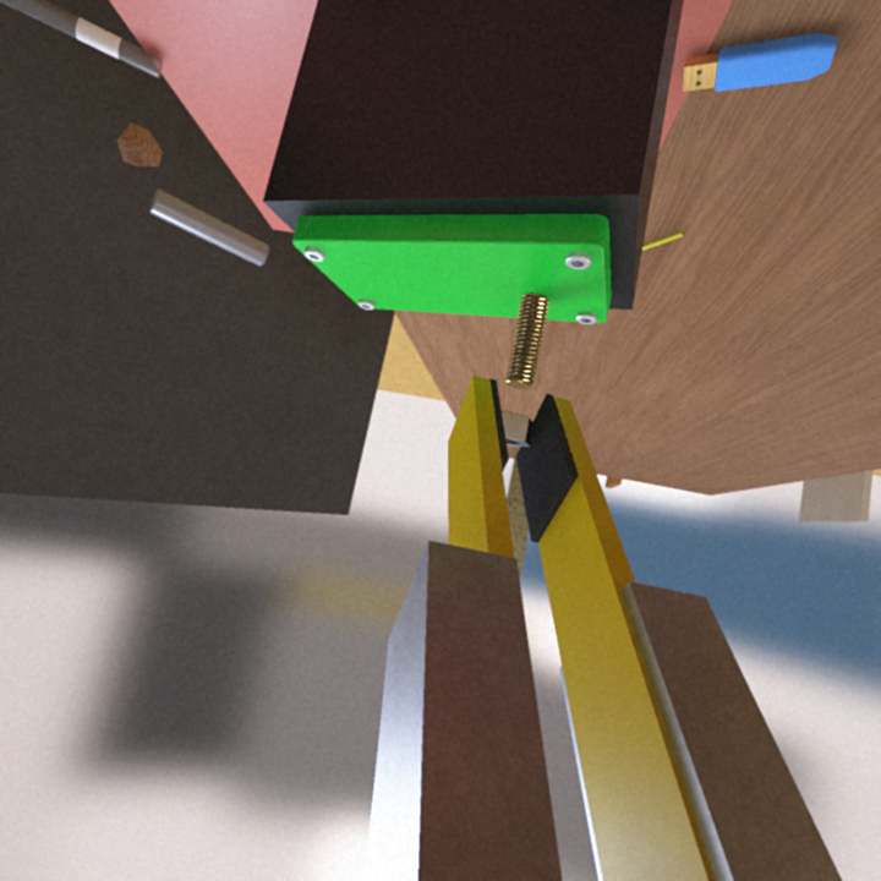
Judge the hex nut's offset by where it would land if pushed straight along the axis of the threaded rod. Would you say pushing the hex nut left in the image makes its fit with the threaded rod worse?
Yes
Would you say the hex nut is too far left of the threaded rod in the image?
Yes
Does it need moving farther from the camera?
No.
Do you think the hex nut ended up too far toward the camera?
No
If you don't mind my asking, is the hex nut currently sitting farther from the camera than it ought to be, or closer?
farther
